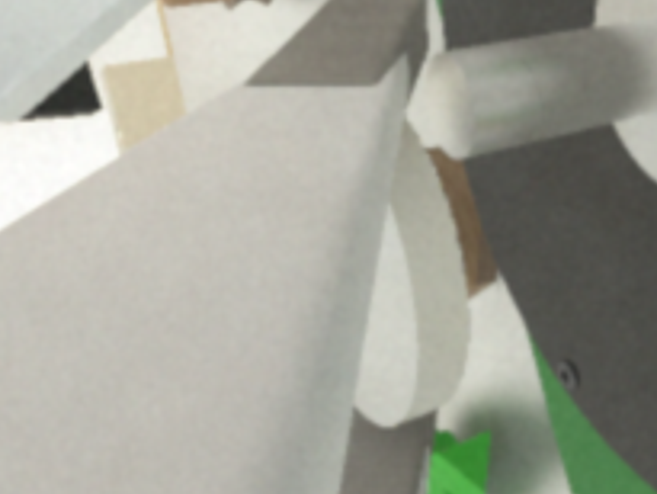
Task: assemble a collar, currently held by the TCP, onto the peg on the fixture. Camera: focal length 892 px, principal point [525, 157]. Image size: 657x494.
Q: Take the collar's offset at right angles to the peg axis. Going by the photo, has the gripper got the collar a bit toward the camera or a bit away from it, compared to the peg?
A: A bit away from the camera, 6.6 mm.
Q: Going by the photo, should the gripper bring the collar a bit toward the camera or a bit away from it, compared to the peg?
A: A bit toward the camera, 6.6 mm.
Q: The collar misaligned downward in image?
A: Yes
